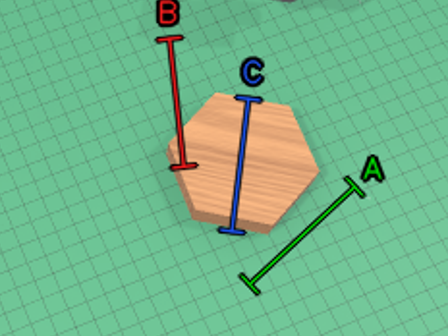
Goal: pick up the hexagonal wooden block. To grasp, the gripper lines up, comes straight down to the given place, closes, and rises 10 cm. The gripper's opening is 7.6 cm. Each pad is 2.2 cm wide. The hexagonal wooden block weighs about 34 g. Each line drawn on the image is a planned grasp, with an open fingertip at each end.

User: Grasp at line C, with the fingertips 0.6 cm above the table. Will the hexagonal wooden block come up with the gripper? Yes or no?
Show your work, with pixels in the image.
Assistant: Open fingertips: (231, 231) and (248, 98)
Way in: clear.
The fingers overlap it by 0.8 cm from their tips.
Width at the pads: 6.7 cm
Once gripped, the pads press on it head-on.
Weight: about 34 g
Center of mass: (241, 162), 0.0 cm horizontally from the middle of where it's gripped
The pads can hold that.
Answer: Yes
